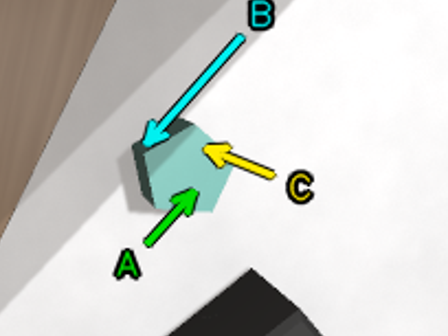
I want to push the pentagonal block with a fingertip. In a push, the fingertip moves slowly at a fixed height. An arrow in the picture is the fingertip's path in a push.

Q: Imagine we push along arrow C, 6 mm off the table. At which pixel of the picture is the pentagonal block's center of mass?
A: (180, 166)

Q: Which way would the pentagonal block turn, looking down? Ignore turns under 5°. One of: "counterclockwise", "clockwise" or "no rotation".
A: counterclockwise
